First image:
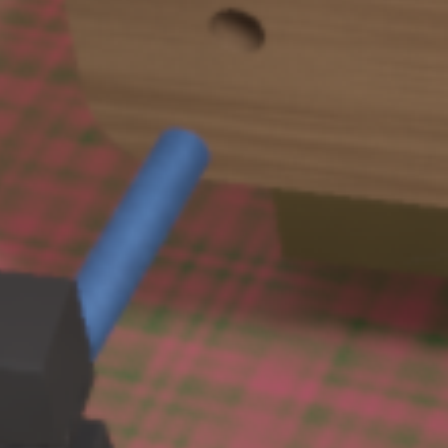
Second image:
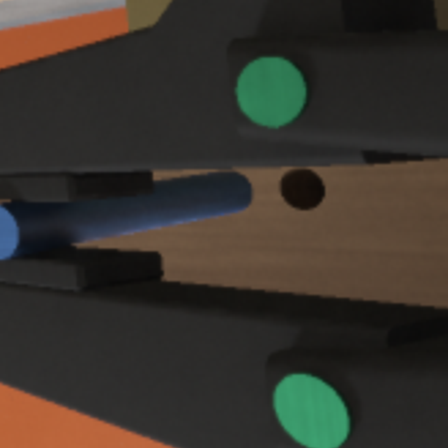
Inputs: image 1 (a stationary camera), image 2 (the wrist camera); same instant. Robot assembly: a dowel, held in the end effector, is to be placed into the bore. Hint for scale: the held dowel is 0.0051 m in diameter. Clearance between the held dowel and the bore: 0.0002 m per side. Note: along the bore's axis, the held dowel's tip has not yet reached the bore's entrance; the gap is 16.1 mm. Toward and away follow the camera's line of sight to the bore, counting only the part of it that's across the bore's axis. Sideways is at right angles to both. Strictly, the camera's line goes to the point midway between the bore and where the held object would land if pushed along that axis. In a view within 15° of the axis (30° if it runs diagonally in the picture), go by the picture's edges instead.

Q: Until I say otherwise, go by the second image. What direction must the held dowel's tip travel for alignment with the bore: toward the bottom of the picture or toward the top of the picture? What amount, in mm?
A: down, 1 mm

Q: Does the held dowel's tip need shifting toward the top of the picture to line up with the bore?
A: no

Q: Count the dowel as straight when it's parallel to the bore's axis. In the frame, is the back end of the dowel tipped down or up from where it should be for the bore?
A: down

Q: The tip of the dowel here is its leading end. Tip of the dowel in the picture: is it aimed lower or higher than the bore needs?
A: higher

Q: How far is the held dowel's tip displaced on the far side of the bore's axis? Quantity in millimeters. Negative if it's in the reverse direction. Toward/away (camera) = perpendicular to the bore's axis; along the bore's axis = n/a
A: 0

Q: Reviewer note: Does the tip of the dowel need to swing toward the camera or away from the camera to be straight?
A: The tip needs to swing 4.2° toward the camera.

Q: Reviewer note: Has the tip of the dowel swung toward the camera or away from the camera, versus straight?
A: The tip has swung 4.2° away from the camera.
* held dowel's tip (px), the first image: x=183, y=150
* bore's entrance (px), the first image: x=237, y=31
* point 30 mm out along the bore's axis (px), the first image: x=138, y=251
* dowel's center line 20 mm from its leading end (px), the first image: x=96, y=298
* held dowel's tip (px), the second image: x=230, y=191
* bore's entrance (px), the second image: x=301, y=188
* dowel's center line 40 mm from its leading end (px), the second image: x=19, y=227
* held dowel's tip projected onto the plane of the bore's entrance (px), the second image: x=303, y=183
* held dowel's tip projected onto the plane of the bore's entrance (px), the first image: x=235, y=36
